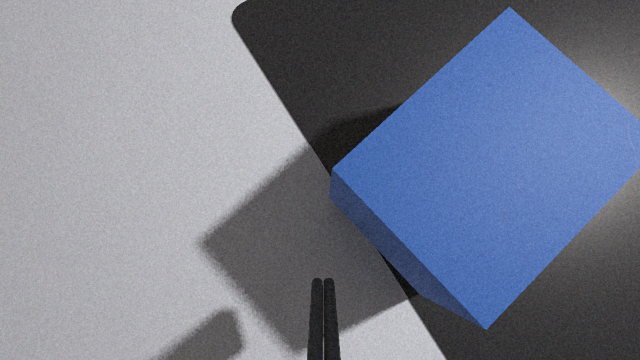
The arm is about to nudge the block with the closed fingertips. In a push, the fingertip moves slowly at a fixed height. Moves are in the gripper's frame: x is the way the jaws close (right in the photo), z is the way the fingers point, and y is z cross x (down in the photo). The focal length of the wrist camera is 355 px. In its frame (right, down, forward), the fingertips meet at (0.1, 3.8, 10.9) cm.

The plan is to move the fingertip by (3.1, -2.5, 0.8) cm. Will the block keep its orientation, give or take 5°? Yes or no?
Yes

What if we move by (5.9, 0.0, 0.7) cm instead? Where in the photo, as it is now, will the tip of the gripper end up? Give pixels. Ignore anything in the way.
(504, 291)

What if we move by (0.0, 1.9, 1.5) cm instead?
(323, 335)
